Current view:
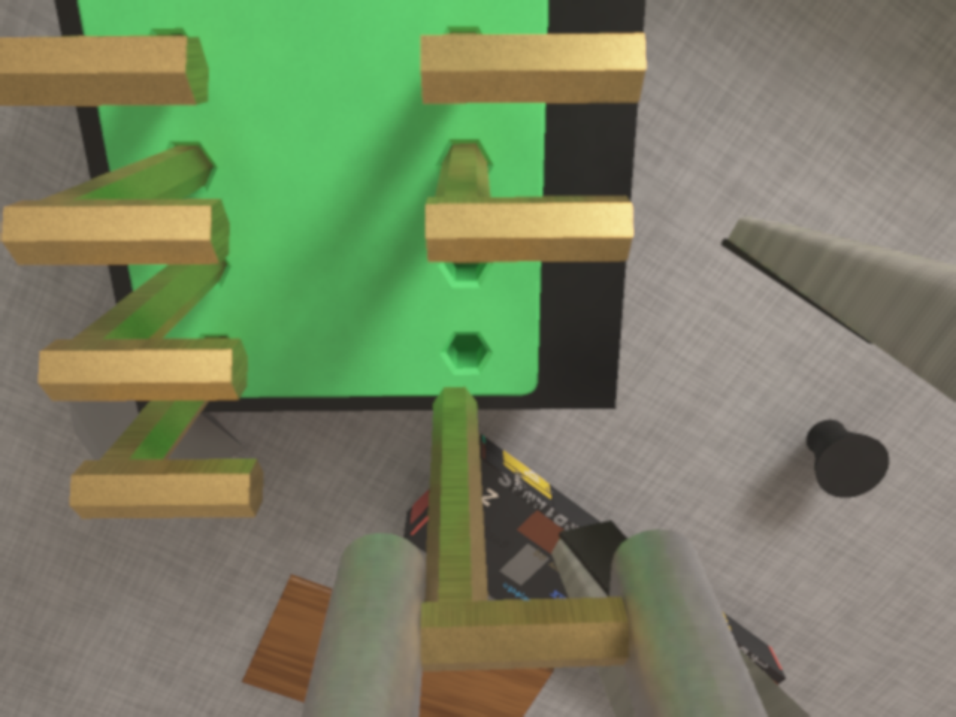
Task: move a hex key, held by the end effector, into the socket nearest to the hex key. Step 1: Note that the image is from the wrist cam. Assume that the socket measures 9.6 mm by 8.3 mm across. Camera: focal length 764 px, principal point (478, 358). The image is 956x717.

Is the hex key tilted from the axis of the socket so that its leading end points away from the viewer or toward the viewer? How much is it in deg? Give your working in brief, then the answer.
If it were straight, the hex key would be seen about 27° from end-on
It's seen about 29° from end-on
Its tail end leans 29 - 27 = 2° away from the viewer, so its leading end points toward the viewer
Final answer: Toward, 2°
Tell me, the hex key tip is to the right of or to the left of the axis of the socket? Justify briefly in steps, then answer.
Leading end at (455, 402), socket at (466, 353)
Gap along the axis ≈ 12.1 mm
Pushed straight in, it lands at (456, 378)
Its miss has a component of 9.9 px to the left
Scale that way ≈ 4.43 px/mm
Offset = 9.9 / 4.43 = 2.2 mm
Final answer: Left
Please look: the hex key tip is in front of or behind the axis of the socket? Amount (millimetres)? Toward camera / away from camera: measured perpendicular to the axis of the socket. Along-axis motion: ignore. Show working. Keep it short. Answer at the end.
Leading end at (455, 402), socket at (466, 353)
Gap along the axis ≈ 12.1 mm
Pushed straight in, it lands at (456, 378)
Its miss has a component of 25.1 px away from the viewer
Scale that way ≈ 4.05 px/mm
Offset = 25.1 / 4.05 = 6.2 mm
Final answer: Behind, 6.2 mm
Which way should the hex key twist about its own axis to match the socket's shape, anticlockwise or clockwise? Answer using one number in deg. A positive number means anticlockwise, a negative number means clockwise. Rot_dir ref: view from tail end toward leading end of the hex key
0
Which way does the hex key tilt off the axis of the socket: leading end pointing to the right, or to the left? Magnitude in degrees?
Left, 1°
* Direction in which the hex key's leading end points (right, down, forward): [-0.03, -0.44, 0.90]
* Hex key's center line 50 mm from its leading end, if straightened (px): (448, 548)
